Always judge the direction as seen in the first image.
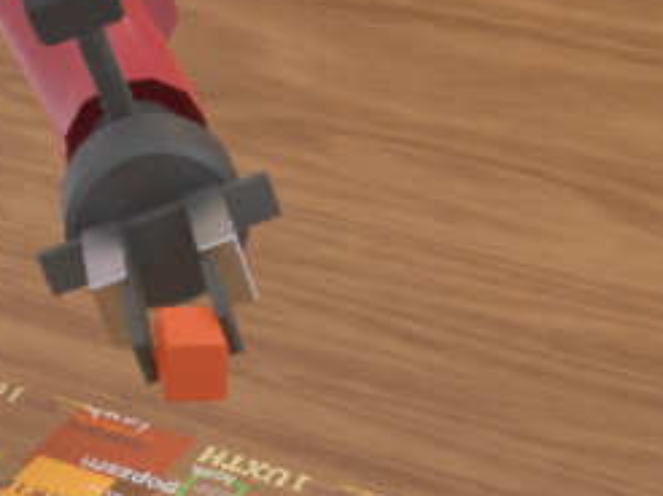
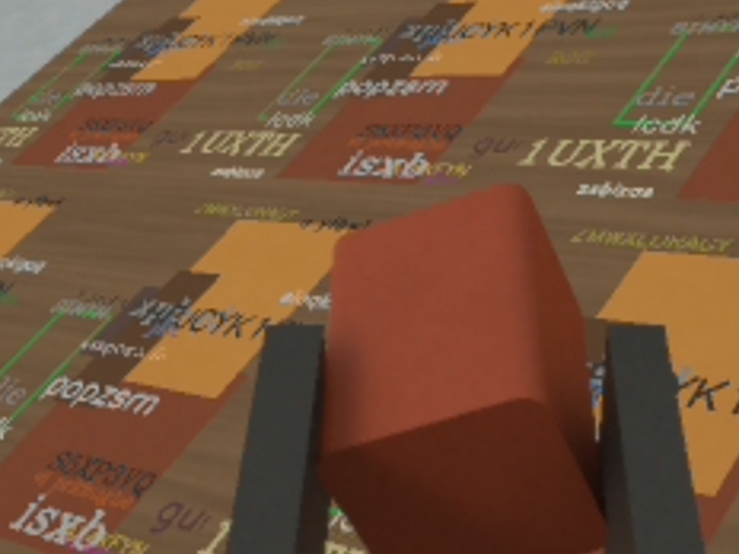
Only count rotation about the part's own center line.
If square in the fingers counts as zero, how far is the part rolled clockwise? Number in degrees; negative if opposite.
21.3

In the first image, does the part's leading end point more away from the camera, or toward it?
Toward

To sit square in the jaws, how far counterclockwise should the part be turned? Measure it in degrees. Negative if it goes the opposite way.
21.3
